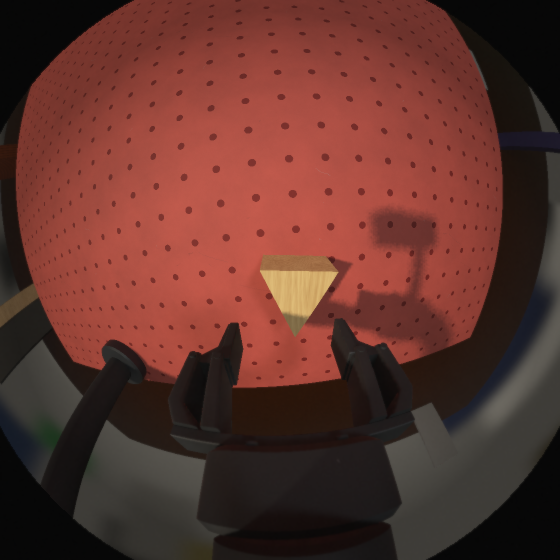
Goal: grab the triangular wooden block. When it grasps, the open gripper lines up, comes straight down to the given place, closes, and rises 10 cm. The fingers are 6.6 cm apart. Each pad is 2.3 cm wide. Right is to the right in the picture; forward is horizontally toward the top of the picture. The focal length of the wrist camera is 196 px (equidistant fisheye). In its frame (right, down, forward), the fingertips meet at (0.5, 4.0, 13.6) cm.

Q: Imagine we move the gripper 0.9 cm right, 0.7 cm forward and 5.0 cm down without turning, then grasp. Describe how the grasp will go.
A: It's held firmly, and lifts cleanly.

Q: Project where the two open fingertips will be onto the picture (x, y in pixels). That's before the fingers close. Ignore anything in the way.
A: (257, 295) and (329, 292)
